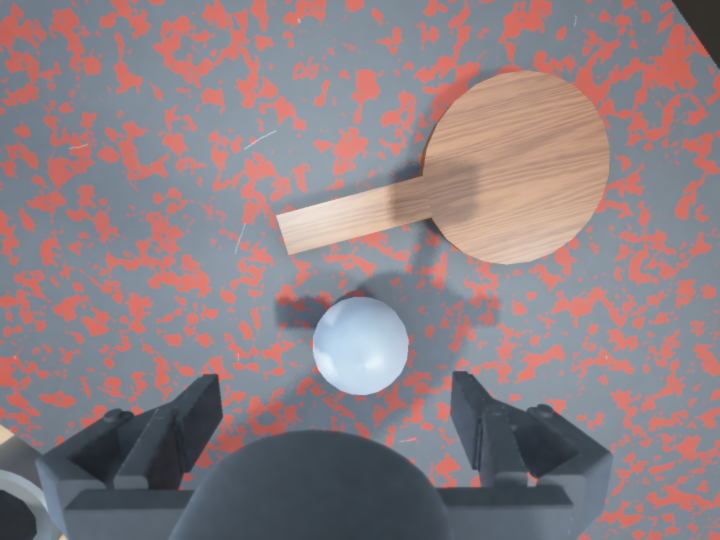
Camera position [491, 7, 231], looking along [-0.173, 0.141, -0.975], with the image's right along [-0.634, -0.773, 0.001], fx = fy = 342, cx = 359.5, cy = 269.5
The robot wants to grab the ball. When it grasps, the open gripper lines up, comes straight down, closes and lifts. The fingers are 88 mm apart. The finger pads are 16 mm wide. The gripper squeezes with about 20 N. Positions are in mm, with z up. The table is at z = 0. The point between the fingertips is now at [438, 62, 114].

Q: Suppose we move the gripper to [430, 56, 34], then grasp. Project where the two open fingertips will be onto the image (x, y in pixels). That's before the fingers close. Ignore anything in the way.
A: [289, 324] and [433, 322]

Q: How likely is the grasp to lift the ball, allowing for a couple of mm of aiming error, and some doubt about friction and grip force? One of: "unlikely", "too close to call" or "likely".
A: likely

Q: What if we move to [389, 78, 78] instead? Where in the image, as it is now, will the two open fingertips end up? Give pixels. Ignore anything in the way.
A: [293, 440] and [464, 438]

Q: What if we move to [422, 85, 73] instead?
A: [242, 397] and [412, 395]

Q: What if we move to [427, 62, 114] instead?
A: [241, 417] and [467, 414]
